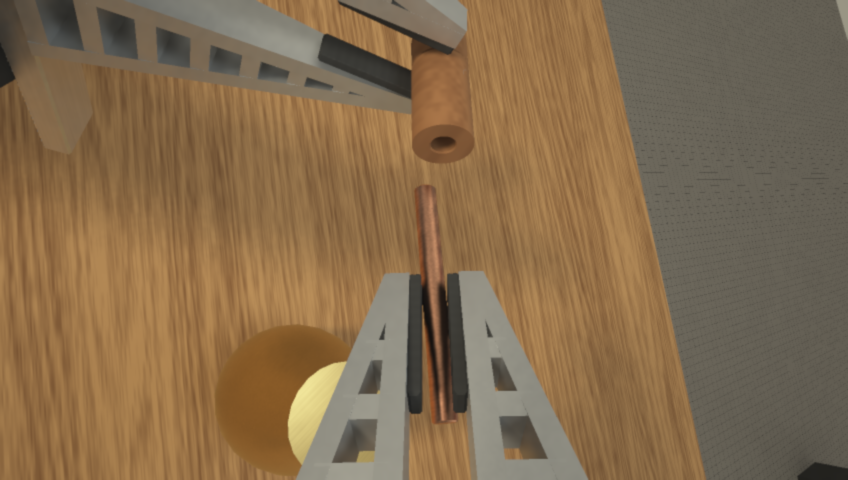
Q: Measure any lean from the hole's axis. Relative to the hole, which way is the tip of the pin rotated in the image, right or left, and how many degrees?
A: Left, 3 degrees

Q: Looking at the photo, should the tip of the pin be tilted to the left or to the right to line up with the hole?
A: To the right.

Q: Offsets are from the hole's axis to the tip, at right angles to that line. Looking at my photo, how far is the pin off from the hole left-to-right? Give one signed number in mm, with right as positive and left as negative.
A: -4 mm

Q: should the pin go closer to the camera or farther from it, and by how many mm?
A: closer to the camera, 7 mm

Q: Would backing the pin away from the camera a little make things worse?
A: Yes
